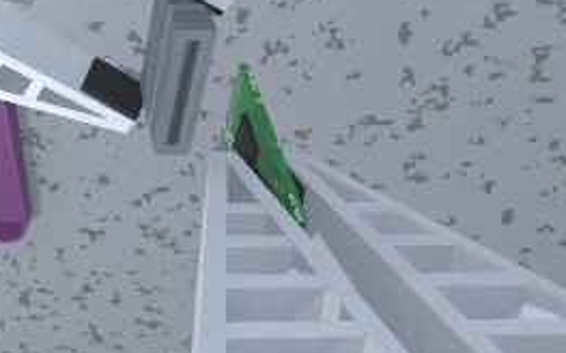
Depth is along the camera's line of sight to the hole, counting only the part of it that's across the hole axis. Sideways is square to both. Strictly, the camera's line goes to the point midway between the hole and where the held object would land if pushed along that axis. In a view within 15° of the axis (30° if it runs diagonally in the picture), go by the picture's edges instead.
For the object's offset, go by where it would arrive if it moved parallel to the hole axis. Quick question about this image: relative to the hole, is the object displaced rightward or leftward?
It's displaced rightward.
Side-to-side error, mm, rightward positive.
7 mm
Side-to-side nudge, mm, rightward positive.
-7 mm
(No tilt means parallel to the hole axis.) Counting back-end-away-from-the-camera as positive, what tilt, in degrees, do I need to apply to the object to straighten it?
2 degrees
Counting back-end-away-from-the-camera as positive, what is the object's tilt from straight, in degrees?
-2 degrees
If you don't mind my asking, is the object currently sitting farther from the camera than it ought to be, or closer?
farther
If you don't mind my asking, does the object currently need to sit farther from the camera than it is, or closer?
closer
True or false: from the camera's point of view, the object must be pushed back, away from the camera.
False
